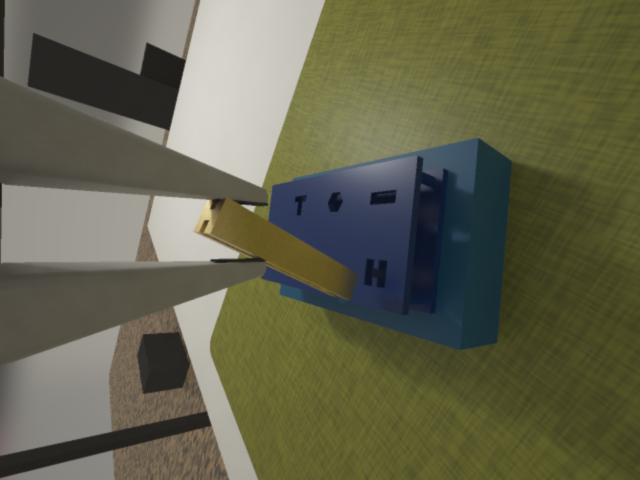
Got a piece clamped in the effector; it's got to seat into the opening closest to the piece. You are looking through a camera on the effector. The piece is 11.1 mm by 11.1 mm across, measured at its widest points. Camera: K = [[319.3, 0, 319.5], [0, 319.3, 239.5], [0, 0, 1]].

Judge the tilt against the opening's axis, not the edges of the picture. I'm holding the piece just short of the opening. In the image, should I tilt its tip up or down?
Up

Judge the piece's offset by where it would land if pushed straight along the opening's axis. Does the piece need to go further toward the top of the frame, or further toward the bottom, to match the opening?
Further toward the top

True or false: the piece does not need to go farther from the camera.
True

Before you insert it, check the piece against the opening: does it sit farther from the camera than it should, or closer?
Farther

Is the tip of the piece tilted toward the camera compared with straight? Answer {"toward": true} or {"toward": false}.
{"toward": false}
